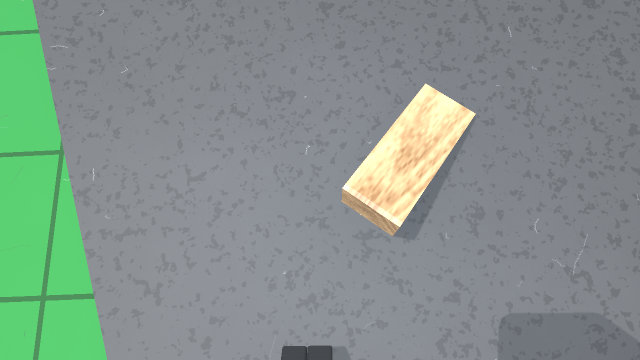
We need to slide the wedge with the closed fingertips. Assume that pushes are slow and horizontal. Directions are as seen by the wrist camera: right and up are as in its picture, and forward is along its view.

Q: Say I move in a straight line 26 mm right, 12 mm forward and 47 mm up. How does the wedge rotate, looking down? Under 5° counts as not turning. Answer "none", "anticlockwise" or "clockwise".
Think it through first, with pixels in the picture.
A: The push goes from (307, 352) to (379, 211).
In the picture, it goes mostly up.
The center of mass is at (401, 167).
The push's line passes through the center of mass.
Pushing up, through the center of mass, slides it with almost no turn.
Answer: none

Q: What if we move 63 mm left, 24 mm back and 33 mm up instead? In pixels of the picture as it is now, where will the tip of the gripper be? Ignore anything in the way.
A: (82, 268)
